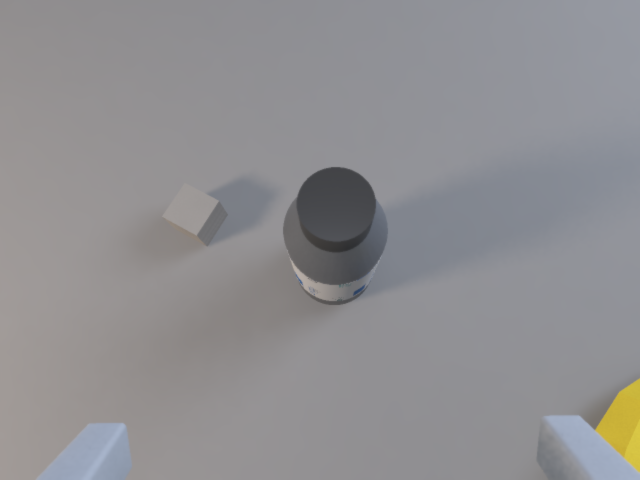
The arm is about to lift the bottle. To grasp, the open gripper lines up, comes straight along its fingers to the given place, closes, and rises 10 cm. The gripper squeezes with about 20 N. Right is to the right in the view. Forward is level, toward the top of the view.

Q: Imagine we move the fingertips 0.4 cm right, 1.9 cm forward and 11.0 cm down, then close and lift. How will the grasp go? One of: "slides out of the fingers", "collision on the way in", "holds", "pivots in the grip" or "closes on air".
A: closes on air
